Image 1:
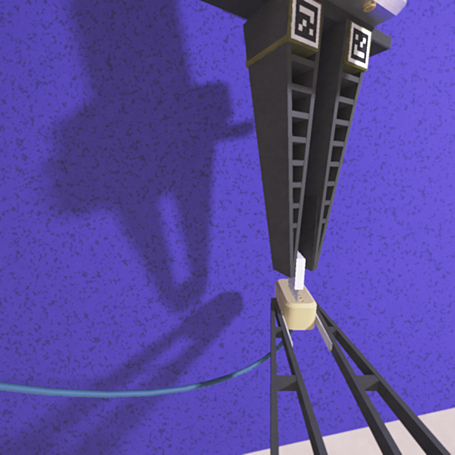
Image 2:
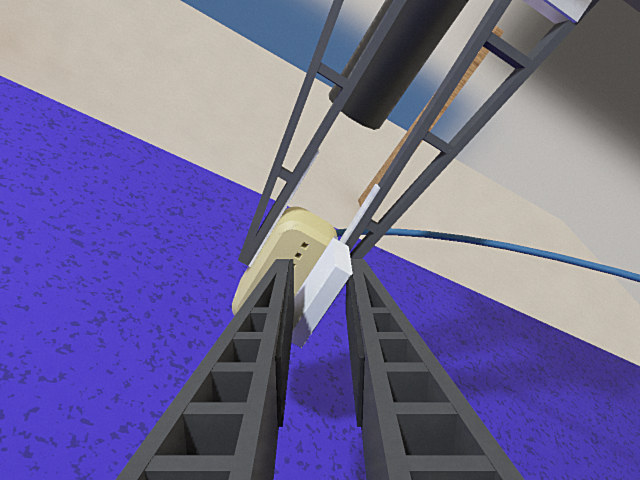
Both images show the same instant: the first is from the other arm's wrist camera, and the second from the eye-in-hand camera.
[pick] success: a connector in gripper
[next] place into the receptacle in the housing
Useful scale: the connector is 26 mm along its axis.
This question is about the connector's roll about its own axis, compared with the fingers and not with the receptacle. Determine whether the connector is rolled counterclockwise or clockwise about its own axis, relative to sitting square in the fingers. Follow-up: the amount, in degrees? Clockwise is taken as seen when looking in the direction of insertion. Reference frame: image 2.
clockwise, 31°
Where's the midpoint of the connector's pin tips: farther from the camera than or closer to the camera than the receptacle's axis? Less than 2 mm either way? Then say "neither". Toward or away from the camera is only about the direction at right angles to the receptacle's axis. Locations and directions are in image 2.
closer
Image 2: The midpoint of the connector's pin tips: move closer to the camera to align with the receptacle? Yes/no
no
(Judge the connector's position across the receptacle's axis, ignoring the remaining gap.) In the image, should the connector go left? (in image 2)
Yes
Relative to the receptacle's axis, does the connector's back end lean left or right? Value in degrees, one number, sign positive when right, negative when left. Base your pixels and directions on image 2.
0
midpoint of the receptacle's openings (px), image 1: [297, 293]
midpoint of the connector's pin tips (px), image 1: [292, 293]
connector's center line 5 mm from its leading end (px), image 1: [293, 286]
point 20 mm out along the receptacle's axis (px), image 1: [299, 263]
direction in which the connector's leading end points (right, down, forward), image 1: [0.00, 0.98, 0.21]
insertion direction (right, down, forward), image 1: [0.00, 0.98, 0.21]
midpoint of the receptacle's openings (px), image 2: [288, 270]
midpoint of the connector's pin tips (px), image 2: [318, 263]
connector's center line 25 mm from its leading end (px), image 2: [317, 306]
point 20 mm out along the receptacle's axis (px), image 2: [284, 303]
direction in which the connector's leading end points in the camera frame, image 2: [0.00, -0.34, 0.94]
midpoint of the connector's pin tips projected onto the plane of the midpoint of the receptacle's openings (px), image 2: [318, 258]
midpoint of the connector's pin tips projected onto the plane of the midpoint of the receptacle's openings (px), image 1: [292, 299]
